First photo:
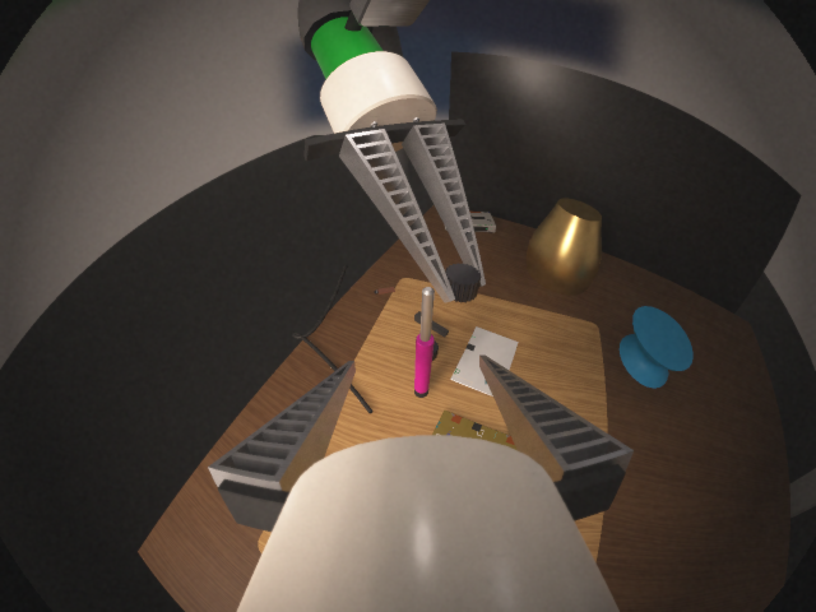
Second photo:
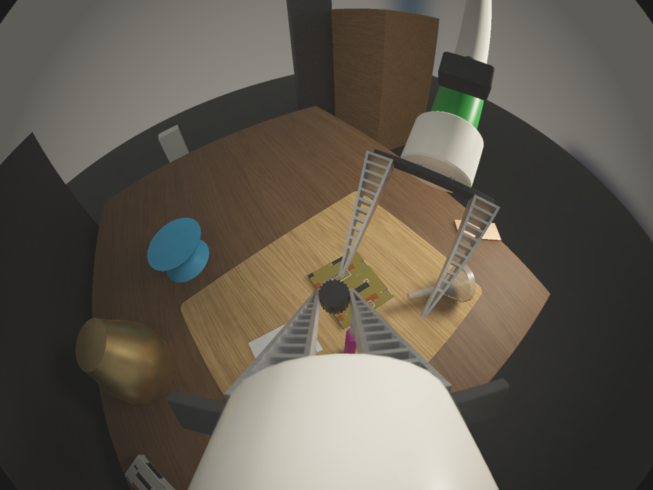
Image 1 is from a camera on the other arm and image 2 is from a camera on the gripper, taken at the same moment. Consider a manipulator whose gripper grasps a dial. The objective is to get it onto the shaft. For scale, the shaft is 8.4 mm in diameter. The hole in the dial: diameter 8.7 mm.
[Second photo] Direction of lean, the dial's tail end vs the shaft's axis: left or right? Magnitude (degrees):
2 degrees left
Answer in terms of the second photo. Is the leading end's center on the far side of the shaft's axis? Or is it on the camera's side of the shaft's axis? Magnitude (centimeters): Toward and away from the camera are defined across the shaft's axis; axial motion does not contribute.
1.14 cm to the far side
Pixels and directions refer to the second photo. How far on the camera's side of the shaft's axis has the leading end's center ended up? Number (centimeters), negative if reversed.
-1.14
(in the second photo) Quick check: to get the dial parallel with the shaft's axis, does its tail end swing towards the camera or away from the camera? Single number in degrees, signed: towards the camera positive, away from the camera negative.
-1
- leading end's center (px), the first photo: [460, 291]
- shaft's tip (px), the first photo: [428, 289]
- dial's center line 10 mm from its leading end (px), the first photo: [462, 279]
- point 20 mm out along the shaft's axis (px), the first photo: [429, 265]
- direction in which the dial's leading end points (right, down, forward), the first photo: [-0.02, 0.72, 0.69]
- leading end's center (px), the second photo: [334, 300]
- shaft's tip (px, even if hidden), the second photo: [357, 316]
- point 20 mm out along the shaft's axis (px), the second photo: [359, 306]
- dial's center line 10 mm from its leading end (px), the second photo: [334, 295]
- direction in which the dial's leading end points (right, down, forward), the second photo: [0.08, 0.58, 0.81]
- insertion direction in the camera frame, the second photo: [0.04, 0.59, 0.81]
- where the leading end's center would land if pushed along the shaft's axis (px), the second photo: [334, 301]
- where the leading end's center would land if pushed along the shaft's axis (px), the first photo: [460, 291]
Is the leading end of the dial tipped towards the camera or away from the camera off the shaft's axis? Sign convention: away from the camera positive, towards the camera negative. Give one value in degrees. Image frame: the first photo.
-2
